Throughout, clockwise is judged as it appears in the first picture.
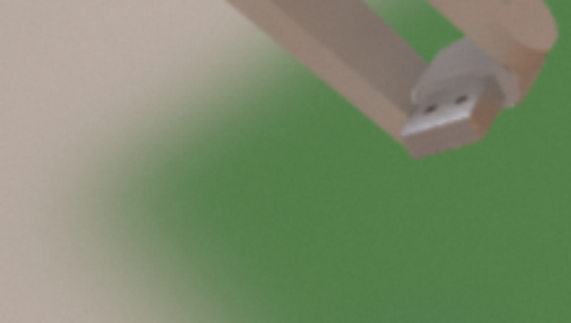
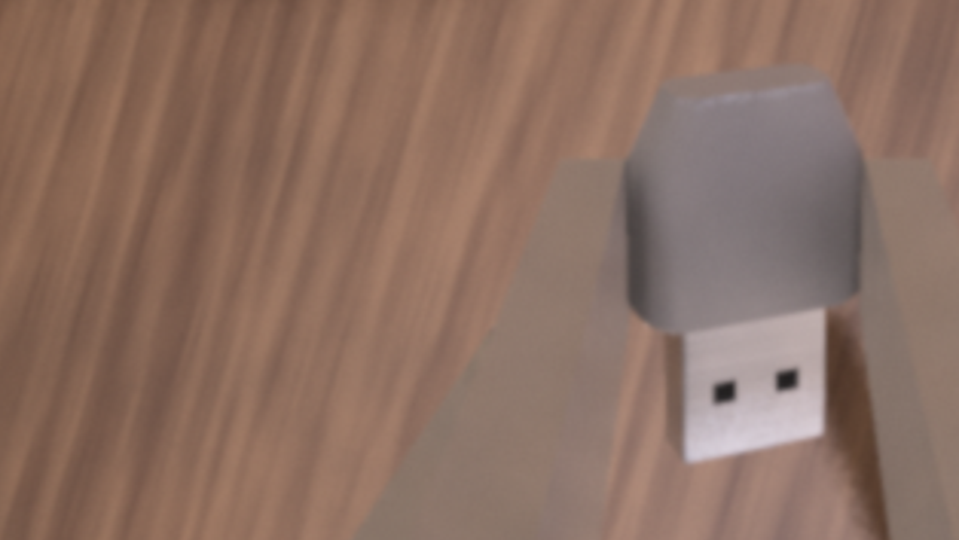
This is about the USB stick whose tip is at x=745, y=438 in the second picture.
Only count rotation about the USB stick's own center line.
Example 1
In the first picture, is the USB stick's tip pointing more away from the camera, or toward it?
Toward
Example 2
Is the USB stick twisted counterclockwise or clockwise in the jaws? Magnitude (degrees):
Clockwise, 23°
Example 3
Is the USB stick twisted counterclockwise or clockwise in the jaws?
Clockwise
